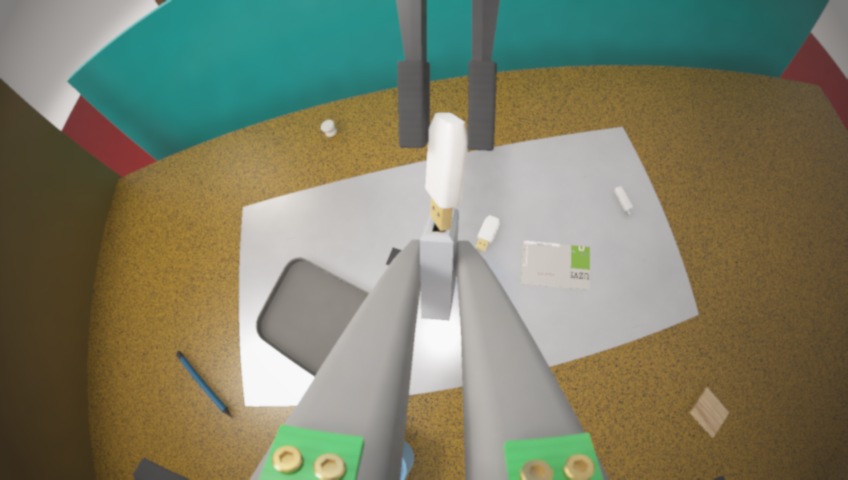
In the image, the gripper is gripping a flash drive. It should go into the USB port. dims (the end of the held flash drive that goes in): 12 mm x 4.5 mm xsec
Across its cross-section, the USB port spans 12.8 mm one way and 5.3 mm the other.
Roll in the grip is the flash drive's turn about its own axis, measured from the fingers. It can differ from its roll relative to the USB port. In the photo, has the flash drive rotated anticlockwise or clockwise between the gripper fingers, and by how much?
It has rotated 29° anticlockwise between the fingers.
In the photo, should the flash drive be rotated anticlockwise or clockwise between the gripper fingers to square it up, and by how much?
It should be rotated 29° clockwise between the fingers.
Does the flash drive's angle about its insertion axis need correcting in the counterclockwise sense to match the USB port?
No.
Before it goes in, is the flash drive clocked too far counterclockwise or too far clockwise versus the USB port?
counterclockwise
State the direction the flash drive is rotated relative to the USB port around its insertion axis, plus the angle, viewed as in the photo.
counterclockwise, 29°
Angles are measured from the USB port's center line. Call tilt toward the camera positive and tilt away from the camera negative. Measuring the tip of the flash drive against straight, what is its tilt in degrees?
-10°
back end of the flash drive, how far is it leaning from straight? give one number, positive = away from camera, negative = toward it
-10°
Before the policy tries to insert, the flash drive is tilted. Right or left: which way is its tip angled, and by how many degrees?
Left, 4 degrees
